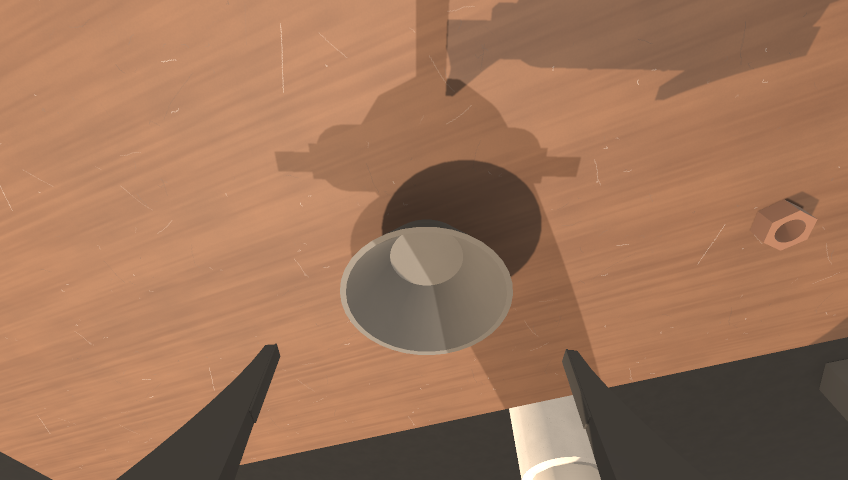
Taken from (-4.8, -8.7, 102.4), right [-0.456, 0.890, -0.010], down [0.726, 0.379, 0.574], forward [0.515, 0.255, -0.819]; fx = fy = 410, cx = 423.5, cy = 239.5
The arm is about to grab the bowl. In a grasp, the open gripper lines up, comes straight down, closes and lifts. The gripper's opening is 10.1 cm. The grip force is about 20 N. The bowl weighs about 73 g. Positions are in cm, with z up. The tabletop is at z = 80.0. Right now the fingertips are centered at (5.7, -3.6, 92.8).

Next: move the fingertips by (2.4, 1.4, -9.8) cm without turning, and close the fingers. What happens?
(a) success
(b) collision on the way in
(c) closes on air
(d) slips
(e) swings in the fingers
a

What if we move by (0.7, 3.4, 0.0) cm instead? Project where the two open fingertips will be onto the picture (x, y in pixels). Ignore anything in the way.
(359, 387) and (622, 392)

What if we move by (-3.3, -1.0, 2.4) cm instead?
(247, 334) and (637, 341)
